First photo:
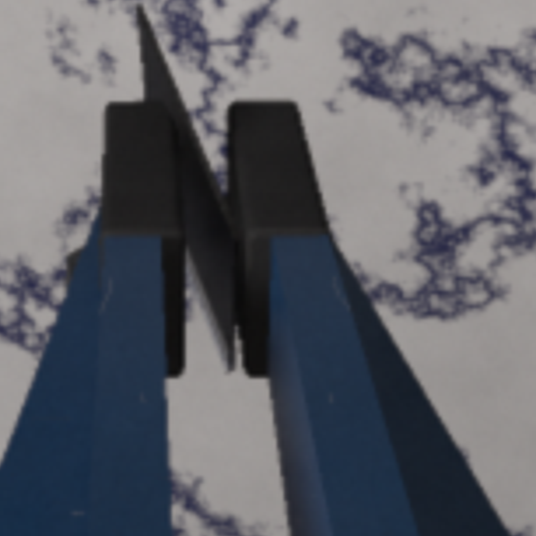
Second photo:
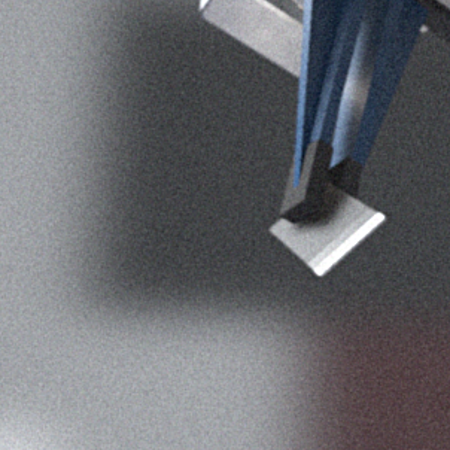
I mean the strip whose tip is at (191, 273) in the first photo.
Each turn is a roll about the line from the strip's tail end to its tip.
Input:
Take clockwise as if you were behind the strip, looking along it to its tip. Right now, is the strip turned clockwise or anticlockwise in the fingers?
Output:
Anticlockwise

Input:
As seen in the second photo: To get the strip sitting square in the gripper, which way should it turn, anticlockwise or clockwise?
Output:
Anticlockwise

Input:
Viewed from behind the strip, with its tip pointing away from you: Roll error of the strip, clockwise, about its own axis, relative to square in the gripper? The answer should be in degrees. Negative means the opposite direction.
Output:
-20

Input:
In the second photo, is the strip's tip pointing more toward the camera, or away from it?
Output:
Toward
